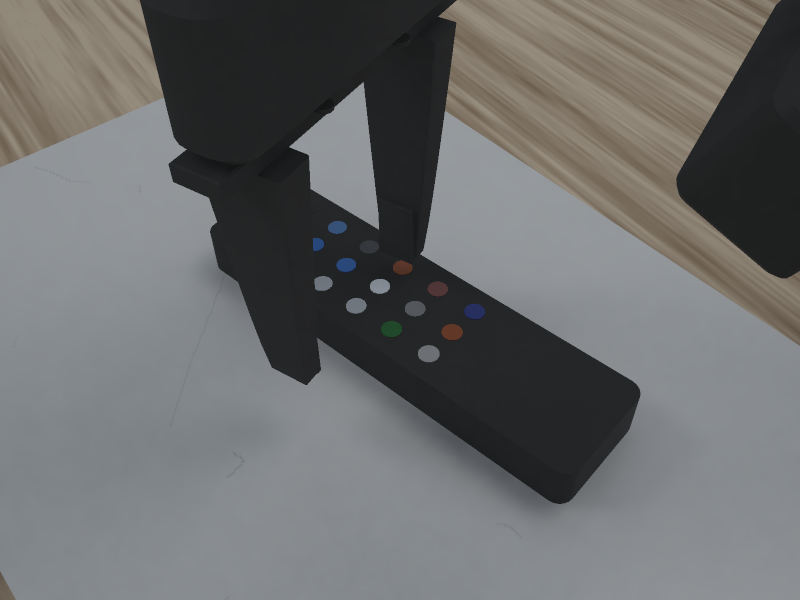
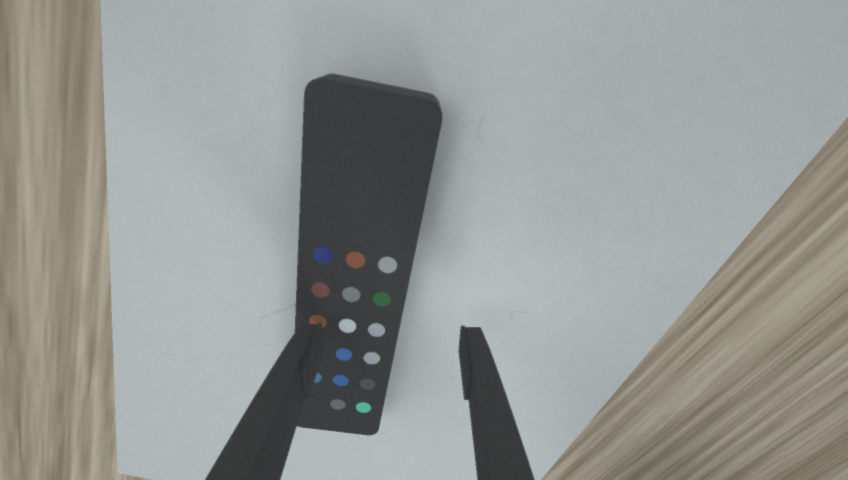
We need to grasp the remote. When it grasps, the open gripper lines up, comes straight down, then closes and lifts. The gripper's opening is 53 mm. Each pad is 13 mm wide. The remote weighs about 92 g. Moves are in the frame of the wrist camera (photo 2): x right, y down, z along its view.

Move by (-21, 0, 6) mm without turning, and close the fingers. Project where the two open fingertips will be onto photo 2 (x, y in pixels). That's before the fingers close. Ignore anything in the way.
(275, 332) and (406, 334)

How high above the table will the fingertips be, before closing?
20 mm

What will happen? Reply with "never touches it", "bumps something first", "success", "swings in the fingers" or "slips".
never touches it

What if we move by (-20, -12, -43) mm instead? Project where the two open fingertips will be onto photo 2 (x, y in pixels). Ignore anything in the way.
(212, 332) and (403, 336)

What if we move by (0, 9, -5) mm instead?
(320, 363) and (460, 365)

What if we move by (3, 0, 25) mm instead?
(343, 321) and (459, 323)
